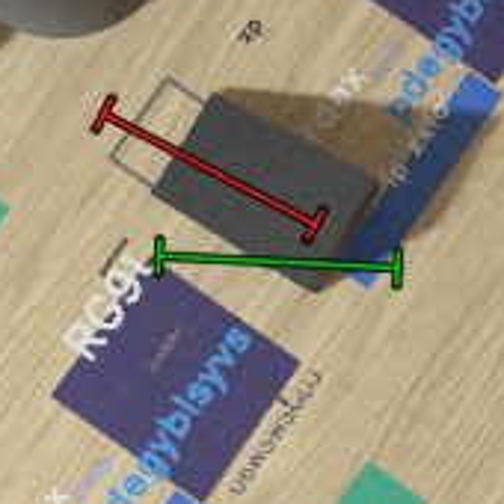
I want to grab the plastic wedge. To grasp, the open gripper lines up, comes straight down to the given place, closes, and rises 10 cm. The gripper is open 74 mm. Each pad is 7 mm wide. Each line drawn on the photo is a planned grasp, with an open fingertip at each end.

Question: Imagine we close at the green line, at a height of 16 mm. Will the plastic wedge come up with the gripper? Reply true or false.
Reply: false
